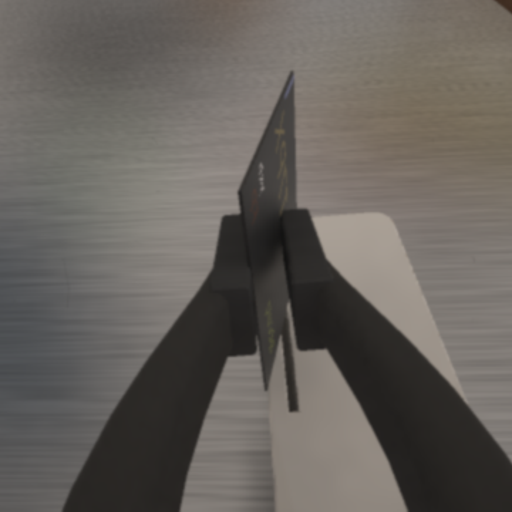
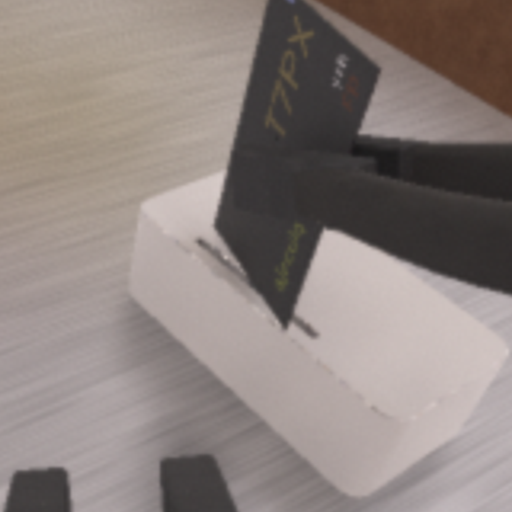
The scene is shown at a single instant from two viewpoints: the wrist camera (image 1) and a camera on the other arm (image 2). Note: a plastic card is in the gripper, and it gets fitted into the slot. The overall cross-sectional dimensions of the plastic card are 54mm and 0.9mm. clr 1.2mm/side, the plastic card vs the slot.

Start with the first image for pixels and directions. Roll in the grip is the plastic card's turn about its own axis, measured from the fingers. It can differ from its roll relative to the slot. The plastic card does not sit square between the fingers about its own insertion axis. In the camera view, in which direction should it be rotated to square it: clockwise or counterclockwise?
Counterclockwise
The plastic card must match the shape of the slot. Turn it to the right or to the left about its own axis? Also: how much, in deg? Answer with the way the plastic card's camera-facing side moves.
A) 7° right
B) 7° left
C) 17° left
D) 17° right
D
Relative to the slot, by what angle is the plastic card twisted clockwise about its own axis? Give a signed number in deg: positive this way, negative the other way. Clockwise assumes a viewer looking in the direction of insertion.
17
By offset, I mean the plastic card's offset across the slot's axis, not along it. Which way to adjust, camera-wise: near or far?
Near.
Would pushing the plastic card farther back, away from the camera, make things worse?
Yes
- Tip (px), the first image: (283, 318)
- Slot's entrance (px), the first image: (285, 329)
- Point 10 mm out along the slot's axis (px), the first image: (284, 313)
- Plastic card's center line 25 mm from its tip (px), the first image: (280, 275)
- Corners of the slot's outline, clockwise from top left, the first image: (274, 268), (282, 267), (299, 411), (288, 411)
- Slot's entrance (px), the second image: (254, 285)
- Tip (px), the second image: (247, 275)
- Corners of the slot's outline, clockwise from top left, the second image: (195, 240), (202, 238), (320, 334), (313, 338)
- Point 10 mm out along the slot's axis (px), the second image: (262, 261)
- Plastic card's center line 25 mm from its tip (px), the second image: (266, 213)
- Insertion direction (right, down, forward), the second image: [-0.09, 0.67, 0.73]
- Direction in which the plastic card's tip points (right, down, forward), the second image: [-0.09, 0.67, 0.73]
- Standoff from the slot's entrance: 1.5 mm
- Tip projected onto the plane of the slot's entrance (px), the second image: (246, 279)
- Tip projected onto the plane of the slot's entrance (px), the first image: (283, 320)
